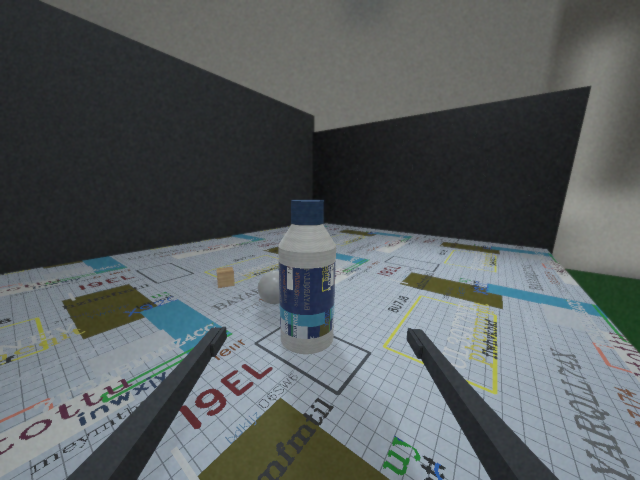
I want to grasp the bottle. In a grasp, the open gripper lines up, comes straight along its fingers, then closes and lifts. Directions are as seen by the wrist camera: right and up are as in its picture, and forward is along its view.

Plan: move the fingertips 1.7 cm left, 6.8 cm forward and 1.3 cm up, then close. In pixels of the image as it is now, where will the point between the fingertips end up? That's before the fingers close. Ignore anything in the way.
(298, 287)

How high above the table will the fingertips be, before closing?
5.3 cm

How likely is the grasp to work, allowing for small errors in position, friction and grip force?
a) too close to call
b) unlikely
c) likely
a

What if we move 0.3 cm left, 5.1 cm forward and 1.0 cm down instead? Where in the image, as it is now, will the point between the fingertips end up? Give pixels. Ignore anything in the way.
(313, 320)

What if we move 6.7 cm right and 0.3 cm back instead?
(431, 334)

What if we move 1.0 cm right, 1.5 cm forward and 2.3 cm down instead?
(332, 358)

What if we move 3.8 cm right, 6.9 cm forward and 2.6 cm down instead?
(360, 331)

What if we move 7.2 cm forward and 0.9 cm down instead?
(318, 311)

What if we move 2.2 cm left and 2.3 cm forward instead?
(285, 319)

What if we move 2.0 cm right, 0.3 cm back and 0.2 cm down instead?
(351, 338)
